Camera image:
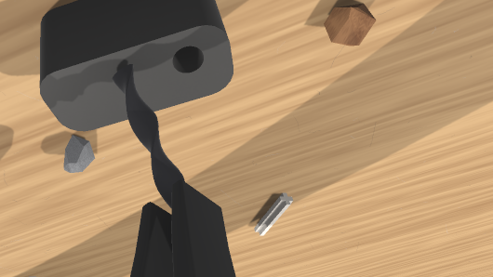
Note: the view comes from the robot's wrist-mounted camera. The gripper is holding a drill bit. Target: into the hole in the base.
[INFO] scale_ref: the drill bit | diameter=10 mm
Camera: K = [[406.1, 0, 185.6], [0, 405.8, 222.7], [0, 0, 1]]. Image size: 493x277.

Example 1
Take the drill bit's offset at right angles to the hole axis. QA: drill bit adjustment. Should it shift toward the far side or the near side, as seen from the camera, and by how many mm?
Far side, 2.6 mm

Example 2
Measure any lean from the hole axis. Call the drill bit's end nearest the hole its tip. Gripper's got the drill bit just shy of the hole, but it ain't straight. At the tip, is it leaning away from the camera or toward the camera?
Toward

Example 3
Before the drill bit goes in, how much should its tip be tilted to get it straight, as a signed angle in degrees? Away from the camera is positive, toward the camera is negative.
+15°

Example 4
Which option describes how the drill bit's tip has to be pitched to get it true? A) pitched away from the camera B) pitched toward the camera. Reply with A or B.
A

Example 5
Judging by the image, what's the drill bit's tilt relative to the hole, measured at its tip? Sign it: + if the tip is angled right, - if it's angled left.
-12°

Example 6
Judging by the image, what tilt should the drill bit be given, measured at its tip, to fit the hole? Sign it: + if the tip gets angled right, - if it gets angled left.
12°

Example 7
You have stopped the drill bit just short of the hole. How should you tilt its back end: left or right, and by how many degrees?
Left, 12°

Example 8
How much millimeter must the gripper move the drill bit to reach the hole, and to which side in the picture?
25.0 mm to the right

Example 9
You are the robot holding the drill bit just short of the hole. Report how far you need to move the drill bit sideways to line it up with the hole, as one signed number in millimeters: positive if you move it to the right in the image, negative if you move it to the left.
+25.0 mm
